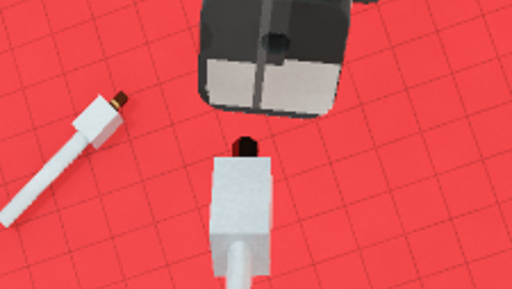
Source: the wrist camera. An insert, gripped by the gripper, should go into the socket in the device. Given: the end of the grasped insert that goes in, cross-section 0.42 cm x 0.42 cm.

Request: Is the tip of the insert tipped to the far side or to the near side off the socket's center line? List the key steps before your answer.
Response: If it were straight, the insert would be seen about 49° from end-on
It's seen about 47° from end-on
Its back end leans 49 - 47 = 2° to the near side, so its tip points to the far side
Answer: far side
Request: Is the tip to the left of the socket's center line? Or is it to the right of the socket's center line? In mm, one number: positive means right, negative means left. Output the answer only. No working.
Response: -2.9
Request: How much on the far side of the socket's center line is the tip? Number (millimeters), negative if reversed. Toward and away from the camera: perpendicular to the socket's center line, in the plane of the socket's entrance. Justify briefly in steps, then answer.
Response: Tip at (245, 145), socket at (275, 43)
Gap along the axis ≈ 11.1 mm
Pushed straight in, it lands at (251, 94)
Its miss has a component of 53.4 px to the far side
Scale that way ≈ 4.63 px/mm
Offset = 53.4 / 4.63 = 11.5 mm
Answer: +11.5
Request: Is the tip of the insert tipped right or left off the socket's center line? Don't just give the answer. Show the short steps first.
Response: Tip at (245, 145)
20 mm back along its center line: (240, 243)
If it were straight, that would be at (234, 245)
The difference has a component of 6.2 px right
At about 6.52 px/mm, that's 6.2 / 6.52 = 1.0 mm
Its back end leans asin(1.0 / 20) = 3° that way, so its tip points left
Answer: left
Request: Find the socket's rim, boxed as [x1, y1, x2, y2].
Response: [260, 31, 290, 54]
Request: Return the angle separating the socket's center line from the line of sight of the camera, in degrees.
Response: 43 deg
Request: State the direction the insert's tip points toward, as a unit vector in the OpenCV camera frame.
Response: [0.06, -0.87, 0.48]
